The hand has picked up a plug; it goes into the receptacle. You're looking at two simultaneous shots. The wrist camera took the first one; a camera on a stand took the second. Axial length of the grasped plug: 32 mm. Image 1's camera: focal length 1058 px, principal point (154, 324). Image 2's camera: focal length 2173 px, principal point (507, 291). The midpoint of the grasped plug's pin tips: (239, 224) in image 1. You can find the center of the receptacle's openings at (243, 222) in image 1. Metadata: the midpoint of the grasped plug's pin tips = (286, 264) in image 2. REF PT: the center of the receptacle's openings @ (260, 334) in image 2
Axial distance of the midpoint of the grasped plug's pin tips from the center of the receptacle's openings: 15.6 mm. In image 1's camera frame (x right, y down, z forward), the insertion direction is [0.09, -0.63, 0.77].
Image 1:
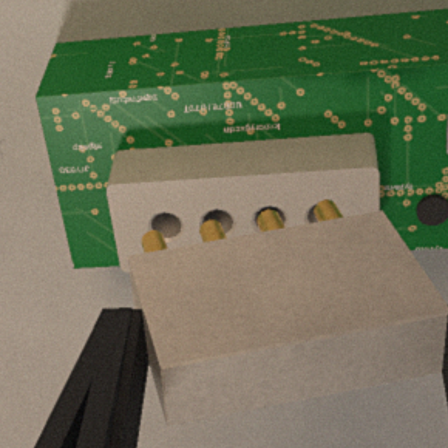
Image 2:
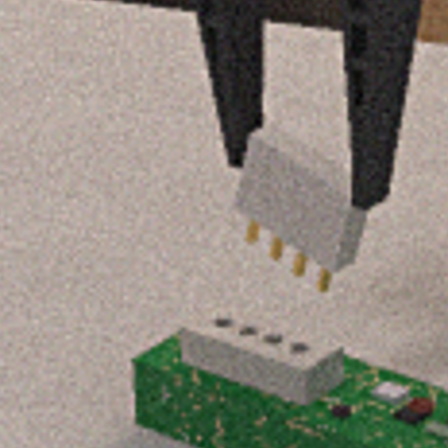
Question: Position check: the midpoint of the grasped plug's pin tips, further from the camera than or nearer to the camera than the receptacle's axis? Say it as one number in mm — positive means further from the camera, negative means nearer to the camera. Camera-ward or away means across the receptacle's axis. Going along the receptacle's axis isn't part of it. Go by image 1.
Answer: -10.2
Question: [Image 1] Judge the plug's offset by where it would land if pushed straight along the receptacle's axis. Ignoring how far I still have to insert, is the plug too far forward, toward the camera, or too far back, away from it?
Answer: It's too far forward.
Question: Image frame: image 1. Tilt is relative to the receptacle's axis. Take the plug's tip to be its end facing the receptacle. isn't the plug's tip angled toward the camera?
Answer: no
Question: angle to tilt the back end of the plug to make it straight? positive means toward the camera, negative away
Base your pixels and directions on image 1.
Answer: -3°
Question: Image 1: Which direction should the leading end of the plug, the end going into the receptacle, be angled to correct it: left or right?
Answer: right
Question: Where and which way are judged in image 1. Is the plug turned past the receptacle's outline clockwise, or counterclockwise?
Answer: clockwise
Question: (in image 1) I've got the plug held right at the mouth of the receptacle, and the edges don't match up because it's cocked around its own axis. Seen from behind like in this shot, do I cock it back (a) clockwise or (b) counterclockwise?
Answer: b
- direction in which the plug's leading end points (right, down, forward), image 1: [-0.18, -0.59, 0.79]
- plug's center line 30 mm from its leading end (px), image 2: (311, 165)
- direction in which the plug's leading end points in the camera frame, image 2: [-0.26, 0.79, 0.55]
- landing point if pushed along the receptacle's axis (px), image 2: (287, 320)
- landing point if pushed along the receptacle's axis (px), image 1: (242, 164)
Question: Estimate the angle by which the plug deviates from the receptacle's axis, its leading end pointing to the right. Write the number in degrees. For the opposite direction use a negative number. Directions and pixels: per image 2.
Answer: -13
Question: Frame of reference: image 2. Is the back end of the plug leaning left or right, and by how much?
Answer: Right, 13°
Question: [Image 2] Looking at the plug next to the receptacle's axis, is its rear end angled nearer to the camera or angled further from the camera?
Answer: nearer
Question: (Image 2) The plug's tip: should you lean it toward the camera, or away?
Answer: toward
